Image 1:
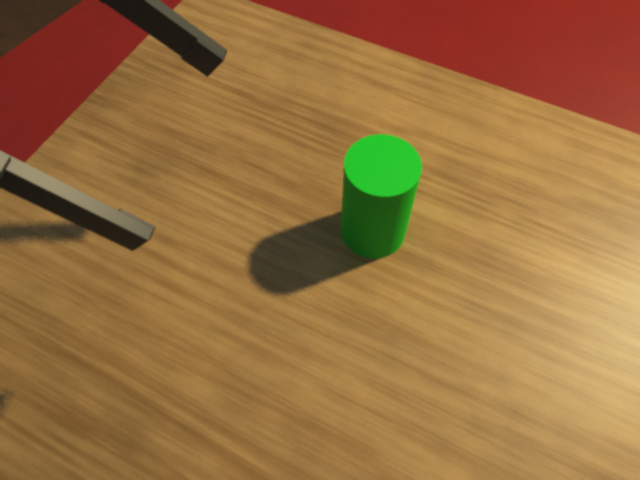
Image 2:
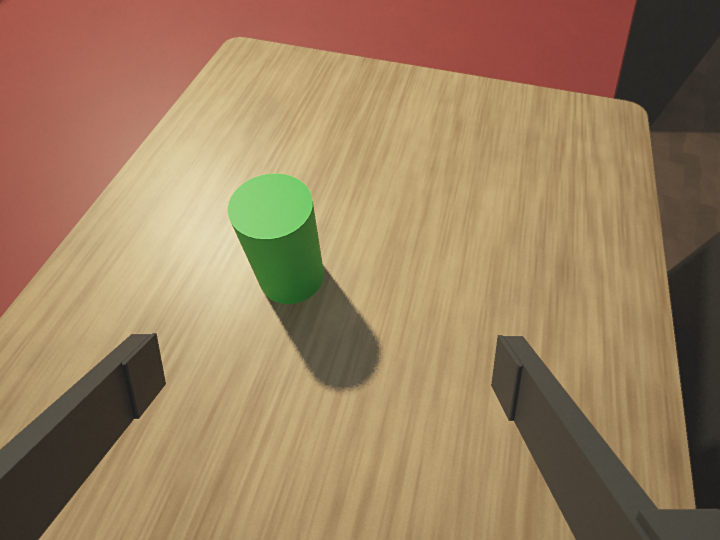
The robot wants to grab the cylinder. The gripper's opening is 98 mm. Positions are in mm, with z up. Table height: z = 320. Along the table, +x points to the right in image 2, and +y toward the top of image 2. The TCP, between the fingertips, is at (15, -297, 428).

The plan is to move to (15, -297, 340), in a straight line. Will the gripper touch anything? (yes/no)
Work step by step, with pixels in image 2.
Path of the gripper's tip: (327, 359) to (340, 417)
Height above the table: 108 mm to 20 mm
Nothing is in the way.
Answer: no

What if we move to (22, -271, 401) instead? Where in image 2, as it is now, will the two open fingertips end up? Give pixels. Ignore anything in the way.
(227, 317) and (481, 318)

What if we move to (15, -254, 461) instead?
(150, 171) and (501, 172)

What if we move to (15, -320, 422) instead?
(149, 448) and (502, 450)

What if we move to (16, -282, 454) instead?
(136, 273) and (516, 274)

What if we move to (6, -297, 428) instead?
(133, 358) and (465, 360)

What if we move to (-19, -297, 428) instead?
(48, 359) and (379, 360)

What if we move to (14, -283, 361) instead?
(230, 376) and (445, 377)
